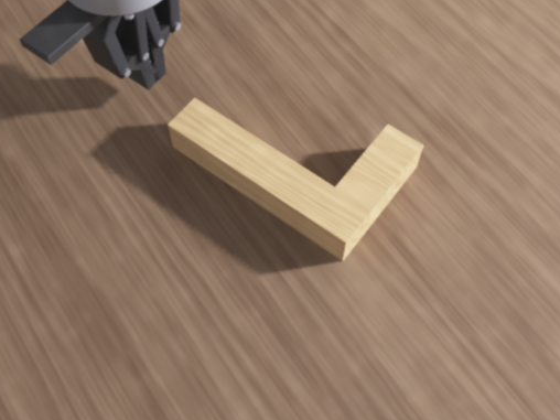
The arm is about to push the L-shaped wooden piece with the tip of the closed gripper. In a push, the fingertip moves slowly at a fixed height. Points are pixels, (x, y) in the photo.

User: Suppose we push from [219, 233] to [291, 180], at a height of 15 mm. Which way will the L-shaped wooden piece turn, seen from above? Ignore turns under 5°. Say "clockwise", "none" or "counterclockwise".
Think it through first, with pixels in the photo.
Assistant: In the photo, it goes mostly right.
The center of mass is at [299, 176].
The push's line passes through the center of mass.
Pushing right, through the center of mass, slides it with almost no turn.
Answer: none
